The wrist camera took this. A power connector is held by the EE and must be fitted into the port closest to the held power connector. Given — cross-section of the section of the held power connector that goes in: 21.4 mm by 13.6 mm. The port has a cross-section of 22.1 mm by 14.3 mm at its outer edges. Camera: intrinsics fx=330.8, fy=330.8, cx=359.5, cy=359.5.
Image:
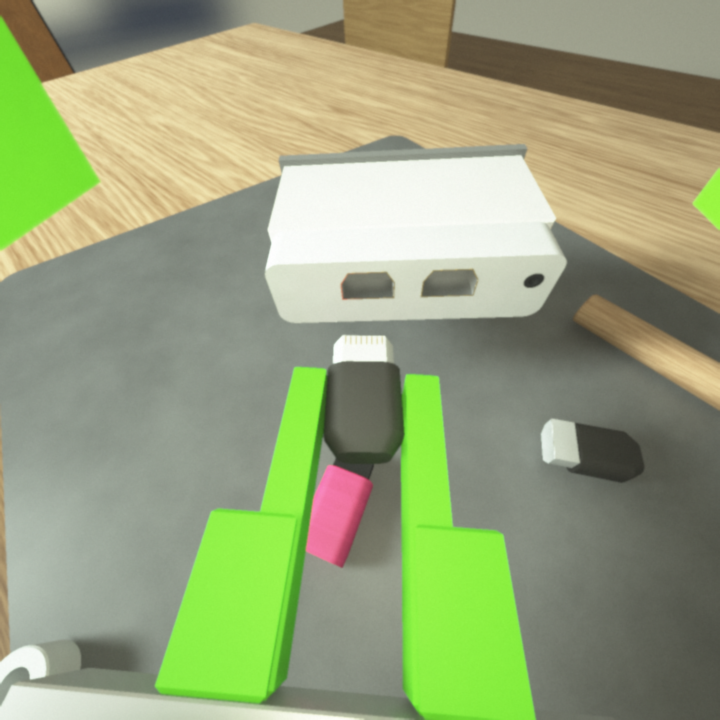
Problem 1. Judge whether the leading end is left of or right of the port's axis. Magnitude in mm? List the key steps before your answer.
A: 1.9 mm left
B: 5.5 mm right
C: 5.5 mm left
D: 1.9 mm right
Leading end at x=363, y=346, port at x=367, y=286
Gap along the axis ≈ 31.7 mm
Pushed straight in, it lands at x=363, y=286
Its miss has a component of 4.5 px left
Scale that way ≈ 2.36 px/mm
Offset = 4.5 / 2.36 = 1.9 mm
=> A

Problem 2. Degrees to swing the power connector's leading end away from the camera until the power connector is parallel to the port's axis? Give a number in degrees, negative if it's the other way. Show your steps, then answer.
If it were straight, the power connector would be seen about 54° from end-on
It's seen about 54° from end-on
Its rear end leans 54 - 54 = 0°
=> 0

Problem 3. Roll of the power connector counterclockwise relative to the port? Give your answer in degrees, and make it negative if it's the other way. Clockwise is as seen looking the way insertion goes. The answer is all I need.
-3

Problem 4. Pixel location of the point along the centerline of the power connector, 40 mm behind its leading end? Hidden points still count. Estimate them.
x=364, y=453

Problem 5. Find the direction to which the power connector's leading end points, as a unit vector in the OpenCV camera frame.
[0.00, -0.83, 0.56]

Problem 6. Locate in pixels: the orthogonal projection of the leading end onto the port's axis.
x=368, y=346

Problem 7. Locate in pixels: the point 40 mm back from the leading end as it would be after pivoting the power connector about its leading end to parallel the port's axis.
x=364, y=453
